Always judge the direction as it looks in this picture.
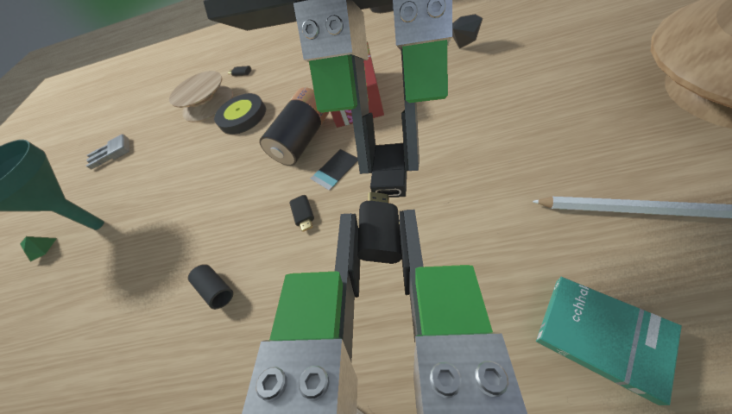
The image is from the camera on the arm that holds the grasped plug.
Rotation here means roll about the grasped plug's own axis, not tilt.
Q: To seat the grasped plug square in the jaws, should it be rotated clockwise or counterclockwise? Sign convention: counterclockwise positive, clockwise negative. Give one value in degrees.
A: 15
